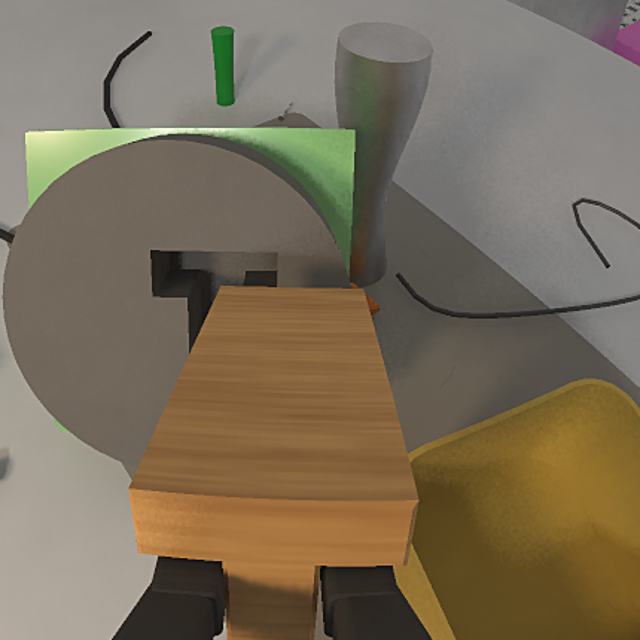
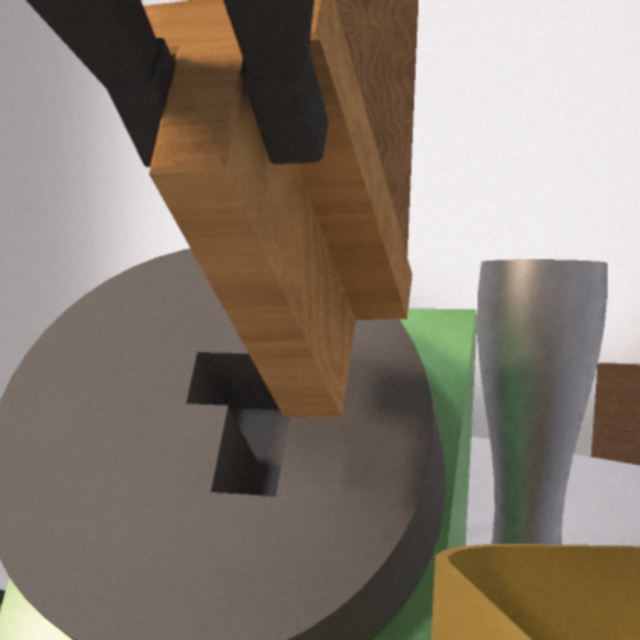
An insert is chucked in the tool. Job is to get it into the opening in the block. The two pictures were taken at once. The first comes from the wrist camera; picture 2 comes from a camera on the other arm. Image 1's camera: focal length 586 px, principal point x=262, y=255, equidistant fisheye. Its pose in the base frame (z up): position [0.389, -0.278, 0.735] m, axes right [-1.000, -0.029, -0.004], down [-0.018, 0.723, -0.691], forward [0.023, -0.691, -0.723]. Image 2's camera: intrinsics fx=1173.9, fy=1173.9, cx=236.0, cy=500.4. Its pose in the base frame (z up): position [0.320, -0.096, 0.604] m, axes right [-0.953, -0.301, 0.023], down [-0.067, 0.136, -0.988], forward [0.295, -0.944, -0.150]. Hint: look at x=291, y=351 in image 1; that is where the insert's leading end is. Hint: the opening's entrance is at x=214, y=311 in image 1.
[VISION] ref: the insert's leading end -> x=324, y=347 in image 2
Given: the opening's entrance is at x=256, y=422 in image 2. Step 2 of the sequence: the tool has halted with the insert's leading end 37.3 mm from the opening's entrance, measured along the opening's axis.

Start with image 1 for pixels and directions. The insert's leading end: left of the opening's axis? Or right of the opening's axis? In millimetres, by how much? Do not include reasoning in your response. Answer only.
Right, 25.1 mm
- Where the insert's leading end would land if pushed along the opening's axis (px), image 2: x=349, y=418
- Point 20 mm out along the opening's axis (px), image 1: x=207, y=334
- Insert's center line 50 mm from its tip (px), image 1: x=283, y=451
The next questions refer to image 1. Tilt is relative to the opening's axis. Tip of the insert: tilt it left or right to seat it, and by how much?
Left by 3°
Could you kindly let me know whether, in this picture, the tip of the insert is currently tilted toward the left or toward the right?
The tip is tilted toward the right.
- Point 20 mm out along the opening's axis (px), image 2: x=238, y=387
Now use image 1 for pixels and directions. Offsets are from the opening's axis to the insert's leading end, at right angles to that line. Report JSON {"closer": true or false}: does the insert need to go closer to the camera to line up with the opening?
{"closer": false}
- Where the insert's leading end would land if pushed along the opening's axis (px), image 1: x=288, y=306
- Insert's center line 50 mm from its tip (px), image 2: x=268, y=220
